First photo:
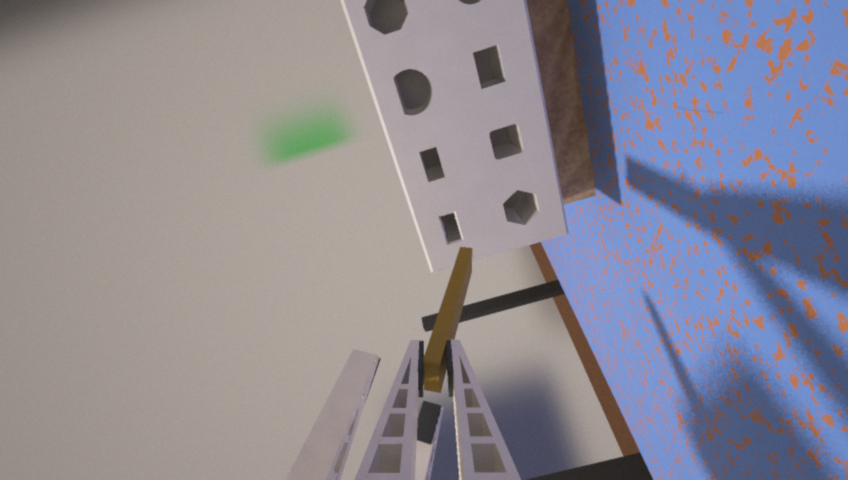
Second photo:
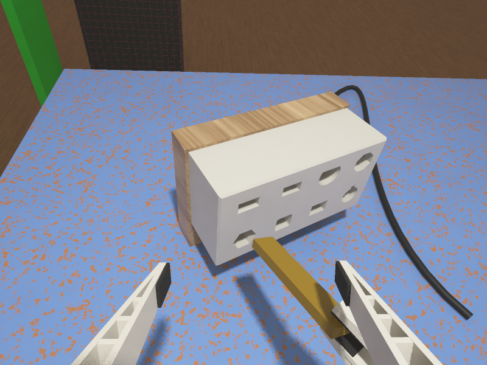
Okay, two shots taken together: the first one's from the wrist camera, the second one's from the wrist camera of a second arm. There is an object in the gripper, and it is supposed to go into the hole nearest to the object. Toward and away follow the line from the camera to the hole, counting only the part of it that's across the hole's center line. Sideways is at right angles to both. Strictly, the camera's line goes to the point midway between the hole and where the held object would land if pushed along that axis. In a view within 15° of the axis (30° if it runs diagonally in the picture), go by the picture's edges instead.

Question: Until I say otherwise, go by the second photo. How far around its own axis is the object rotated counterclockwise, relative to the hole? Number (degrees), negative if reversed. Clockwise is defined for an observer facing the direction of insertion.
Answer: -16

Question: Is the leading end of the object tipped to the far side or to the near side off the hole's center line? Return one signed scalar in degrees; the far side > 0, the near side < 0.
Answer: 16

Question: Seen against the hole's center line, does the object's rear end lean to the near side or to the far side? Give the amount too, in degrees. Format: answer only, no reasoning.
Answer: 16° to the near side
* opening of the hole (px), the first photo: (451, 228)
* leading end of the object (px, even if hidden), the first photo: (466, 259)
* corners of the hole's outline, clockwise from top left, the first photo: (440, 217), (454, 212), (462, 239), (448, 243)
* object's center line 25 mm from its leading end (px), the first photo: (457, 290)
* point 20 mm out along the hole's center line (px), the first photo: (455, 243)
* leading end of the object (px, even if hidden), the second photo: (261, 241)
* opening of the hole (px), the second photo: (249, 205)
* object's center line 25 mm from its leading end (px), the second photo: (284, 265)
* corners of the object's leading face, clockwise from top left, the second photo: (253, 239), (271, 236), (269, 243), (252, 245)
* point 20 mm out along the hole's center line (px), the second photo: (265, 226)
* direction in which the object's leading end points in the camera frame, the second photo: [-0.46, -0.41, 0.79]
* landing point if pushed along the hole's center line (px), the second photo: (240, 211)
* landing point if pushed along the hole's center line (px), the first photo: (459, 237)

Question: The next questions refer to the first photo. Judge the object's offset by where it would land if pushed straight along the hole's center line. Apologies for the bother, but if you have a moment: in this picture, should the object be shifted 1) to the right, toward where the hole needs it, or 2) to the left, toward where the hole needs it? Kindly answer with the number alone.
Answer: 2

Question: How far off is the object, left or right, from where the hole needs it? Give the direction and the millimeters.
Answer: 3.1 mm right
